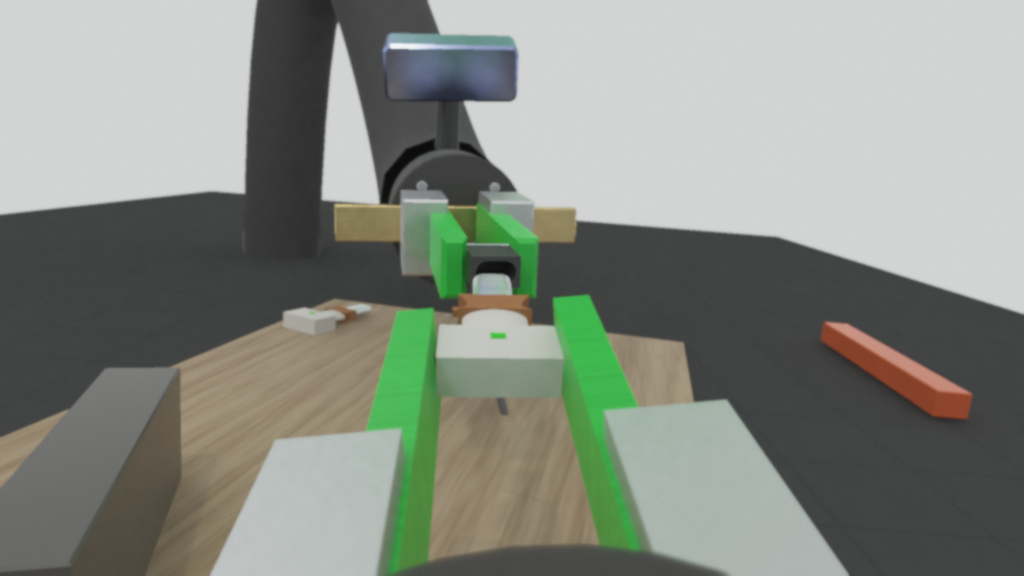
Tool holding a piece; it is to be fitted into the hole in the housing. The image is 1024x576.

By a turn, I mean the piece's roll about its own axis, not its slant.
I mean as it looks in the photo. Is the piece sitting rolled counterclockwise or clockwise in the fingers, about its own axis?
Clockwise

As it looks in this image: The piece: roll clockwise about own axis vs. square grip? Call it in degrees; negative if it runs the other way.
6

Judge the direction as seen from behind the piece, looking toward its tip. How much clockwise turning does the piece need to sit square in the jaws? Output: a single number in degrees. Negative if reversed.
-6

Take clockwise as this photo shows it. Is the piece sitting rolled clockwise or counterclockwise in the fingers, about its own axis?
Clockwise
